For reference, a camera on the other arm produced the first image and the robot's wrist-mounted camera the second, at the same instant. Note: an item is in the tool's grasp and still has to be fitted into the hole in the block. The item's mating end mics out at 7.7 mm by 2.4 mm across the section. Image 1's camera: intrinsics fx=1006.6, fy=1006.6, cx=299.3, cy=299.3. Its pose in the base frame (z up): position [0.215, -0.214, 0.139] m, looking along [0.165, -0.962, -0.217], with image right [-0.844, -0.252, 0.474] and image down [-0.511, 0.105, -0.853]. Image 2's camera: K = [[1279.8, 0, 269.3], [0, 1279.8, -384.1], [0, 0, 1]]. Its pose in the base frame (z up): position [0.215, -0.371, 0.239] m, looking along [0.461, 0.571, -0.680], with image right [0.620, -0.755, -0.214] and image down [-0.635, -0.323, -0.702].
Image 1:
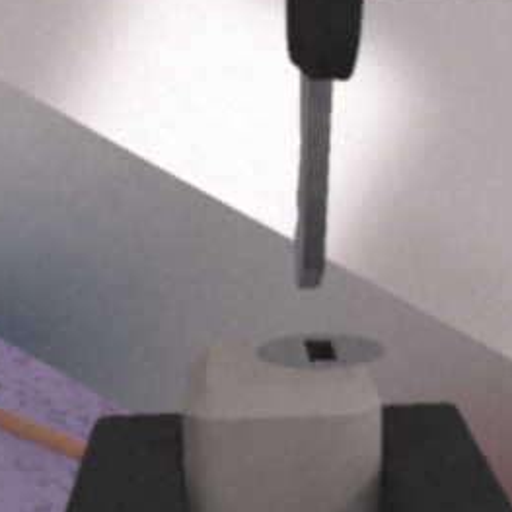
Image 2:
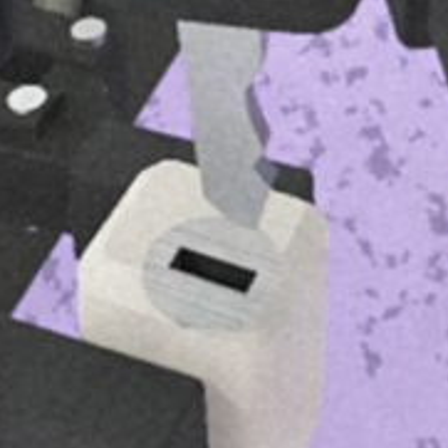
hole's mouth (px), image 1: (320, 350)
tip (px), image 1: (307, 285)
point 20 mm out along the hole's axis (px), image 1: (317, 161)
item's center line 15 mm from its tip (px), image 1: (312, 147)
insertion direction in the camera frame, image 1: [0.02, 0.97, 0.23]
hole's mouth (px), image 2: (212, 270)
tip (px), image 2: (248, 218)
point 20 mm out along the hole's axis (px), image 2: (213, 95)
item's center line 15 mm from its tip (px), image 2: (231, 85)
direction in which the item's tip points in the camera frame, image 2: [0.10, 0.95, 0.31]
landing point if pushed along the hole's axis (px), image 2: (248, 272)
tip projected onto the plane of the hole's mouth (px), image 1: (308, 342)
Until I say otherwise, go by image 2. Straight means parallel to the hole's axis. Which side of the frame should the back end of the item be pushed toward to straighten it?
Right
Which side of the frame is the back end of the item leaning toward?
Left
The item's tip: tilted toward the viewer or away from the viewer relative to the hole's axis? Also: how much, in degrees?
0 degrees
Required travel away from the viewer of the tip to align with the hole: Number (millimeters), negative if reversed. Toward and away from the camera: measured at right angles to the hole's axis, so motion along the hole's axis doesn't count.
+0.3
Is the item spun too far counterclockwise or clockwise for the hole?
Counterclockwise
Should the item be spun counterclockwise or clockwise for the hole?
Clockwise
